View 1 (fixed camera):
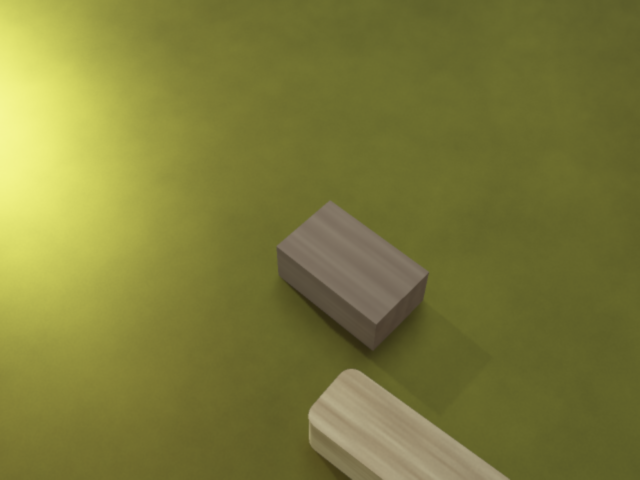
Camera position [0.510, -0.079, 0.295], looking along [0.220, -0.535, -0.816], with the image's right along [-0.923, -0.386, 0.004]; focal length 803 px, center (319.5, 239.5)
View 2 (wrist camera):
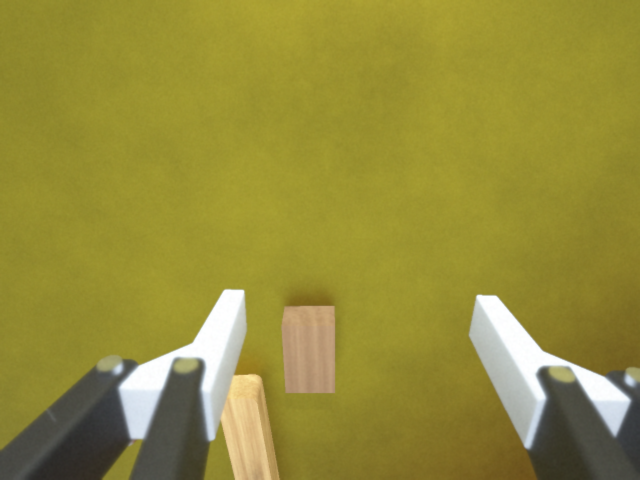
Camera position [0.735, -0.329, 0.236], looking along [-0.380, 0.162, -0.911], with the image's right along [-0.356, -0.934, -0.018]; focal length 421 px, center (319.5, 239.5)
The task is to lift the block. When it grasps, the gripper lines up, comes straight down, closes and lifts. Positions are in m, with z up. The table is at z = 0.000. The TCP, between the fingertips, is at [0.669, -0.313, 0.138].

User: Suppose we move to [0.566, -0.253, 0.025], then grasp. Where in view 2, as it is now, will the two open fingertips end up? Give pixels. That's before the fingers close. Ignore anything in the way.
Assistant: [259, 364] and [358, 367]

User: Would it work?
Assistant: No.
